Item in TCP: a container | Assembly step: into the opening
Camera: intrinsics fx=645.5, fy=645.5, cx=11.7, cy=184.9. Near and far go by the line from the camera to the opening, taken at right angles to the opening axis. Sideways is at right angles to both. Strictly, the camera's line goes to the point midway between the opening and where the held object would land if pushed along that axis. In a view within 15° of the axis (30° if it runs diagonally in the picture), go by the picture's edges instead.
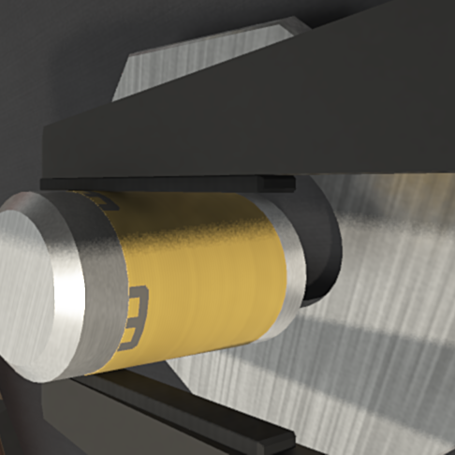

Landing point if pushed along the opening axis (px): (286, 241)
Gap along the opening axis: 8.9 mm
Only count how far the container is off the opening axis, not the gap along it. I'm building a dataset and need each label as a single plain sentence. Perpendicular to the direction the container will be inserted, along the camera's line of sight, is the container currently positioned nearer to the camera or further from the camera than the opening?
It is positioned nearer to the camera.
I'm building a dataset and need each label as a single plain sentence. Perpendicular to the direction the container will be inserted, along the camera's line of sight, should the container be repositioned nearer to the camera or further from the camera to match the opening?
It should be repositioned further from the camera.
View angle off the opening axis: 44.5 degrees
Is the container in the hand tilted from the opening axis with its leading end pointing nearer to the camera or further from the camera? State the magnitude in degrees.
Further, 9.7 degrees
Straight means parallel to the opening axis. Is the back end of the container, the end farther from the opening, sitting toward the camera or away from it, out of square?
Toward the camera
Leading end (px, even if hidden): (247, 264)
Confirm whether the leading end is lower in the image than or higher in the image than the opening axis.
Lower
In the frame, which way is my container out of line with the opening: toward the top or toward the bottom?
bottom
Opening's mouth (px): (257, 227)
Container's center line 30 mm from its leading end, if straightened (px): (82, 364)
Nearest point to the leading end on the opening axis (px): (218, 249)
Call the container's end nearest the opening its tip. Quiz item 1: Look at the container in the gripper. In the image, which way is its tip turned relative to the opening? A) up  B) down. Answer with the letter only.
B
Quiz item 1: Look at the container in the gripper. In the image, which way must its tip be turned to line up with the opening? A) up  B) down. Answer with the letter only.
A
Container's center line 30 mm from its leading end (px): (72, 281)
